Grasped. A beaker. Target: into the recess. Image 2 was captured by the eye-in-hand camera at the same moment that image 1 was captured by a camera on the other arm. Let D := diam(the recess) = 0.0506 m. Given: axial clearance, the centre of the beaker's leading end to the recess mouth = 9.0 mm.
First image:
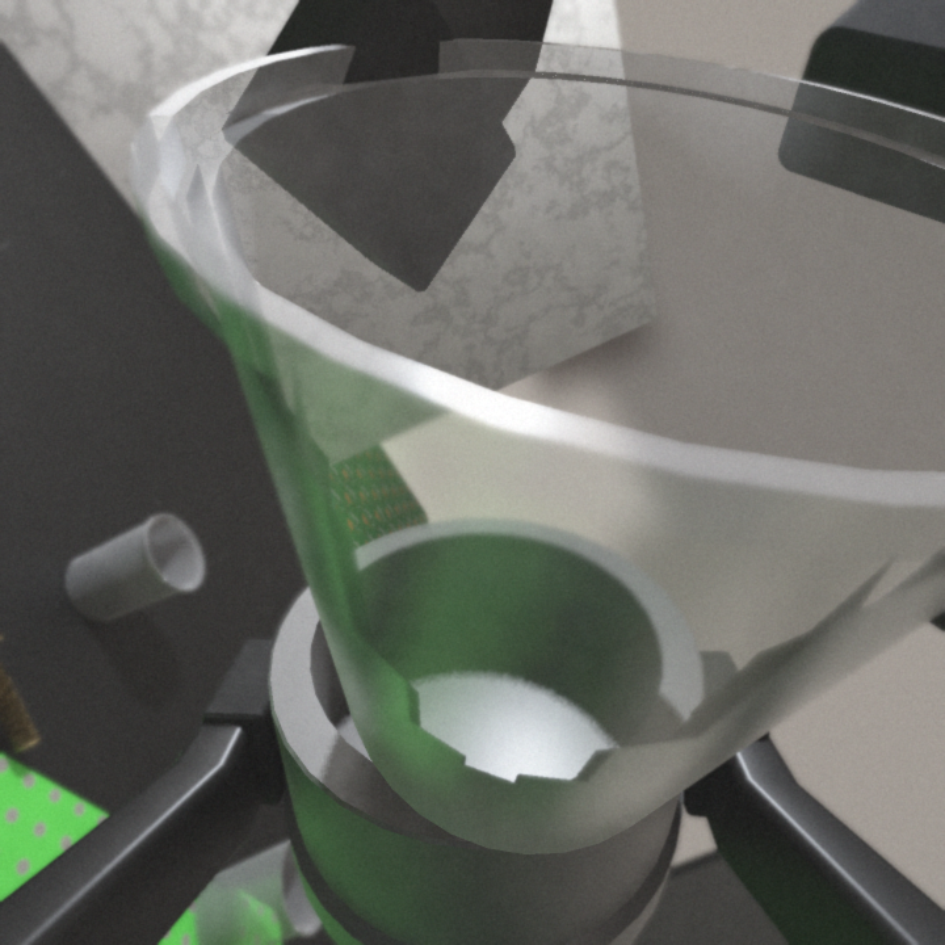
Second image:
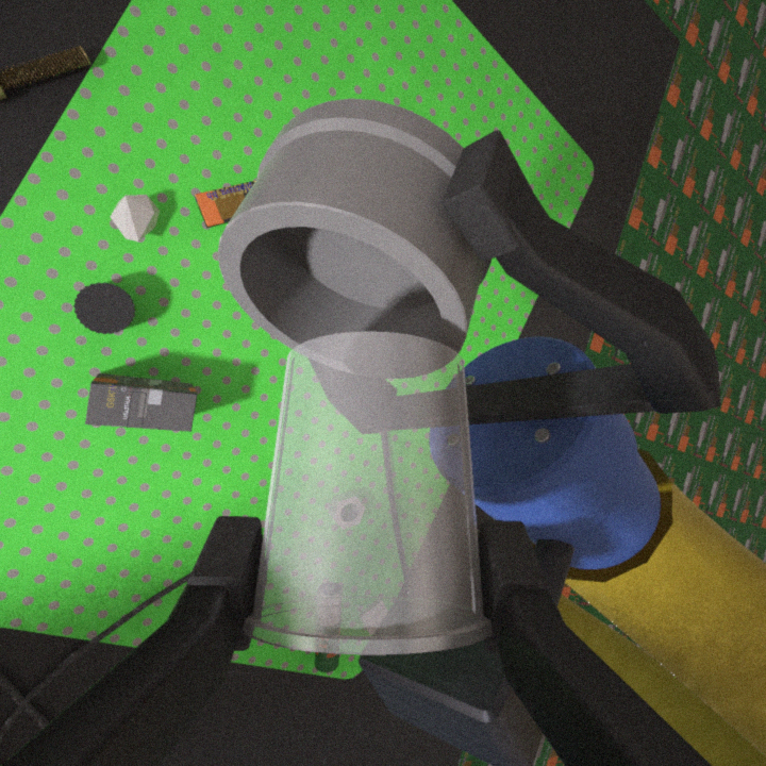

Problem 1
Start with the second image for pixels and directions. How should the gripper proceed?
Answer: Swing the beaker's back end 17° to the left and 7° nearer to the camera, pivoting on its leading end. Move the beaker 13 mm to the left and 4 mm nearer to the camera. Then slide it straight in.
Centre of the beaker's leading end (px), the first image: (523, 647)
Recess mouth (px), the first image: (486, 628)
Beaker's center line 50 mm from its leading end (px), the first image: (637, 245)
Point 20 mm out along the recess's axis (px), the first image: (489, 514)
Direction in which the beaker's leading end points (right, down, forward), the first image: [-0.08, 0.70, 0.71]
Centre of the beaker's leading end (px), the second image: (375, 367)
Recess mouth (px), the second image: (340, 310)
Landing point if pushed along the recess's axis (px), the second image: (386, 337)
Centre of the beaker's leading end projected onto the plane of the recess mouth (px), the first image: (519, 699)
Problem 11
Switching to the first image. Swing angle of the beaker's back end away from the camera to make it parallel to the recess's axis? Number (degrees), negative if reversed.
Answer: 18
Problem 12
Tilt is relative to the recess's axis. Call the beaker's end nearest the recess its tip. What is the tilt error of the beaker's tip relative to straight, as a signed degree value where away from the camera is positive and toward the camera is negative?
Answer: +18°
